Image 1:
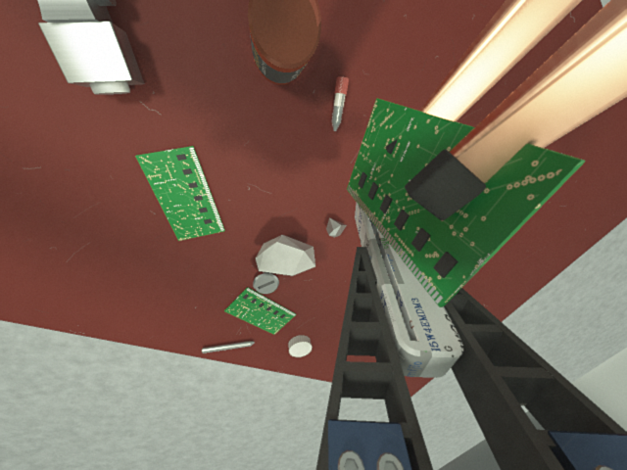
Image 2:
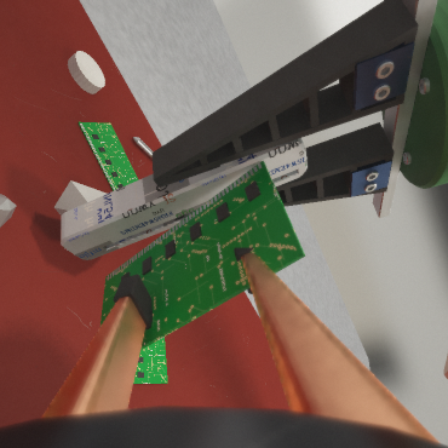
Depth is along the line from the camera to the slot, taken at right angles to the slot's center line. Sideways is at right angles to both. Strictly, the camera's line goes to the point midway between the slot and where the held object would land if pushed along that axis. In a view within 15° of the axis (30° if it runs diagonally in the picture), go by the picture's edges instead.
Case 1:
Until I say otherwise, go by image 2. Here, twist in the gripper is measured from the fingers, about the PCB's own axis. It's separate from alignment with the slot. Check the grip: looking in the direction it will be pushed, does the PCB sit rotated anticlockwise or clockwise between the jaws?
It sits rotated anticlockwise between the jaws.
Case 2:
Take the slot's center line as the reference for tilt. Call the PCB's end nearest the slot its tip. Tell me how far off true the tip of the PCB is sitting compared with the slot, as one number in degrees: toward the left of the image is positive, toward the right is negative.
-3°
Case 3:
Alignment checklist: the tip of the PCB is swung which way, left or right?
right
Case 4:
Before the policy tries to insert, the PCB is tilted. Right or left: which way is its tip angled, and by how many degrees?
Right, 3 degrees
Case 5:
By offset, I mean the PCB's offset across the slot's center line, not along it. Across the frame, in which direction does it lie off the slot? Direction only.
left
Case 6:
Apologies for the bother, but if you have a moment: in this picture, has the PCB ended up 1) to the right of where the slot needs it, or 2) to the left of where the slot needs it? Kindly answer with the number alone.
2
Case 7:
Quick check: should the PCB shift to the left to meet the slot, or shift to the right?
It should shift to the right.
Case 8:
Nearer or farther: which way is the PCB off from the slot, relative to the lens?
Farther
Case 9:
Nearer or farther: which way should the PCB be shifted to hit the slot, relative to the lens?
Nearer
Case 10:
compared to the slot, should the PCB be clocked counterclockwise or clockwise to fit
clockwise
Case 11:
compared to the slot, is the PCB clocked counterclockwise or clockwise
counterclockwise
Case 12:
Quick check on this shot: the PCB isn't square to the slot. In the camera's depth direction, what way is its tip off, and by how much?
Away from the camera, 13°
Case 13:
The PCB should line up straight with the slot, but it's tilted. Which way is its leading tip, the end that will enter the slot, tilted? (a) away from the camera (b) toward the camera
a
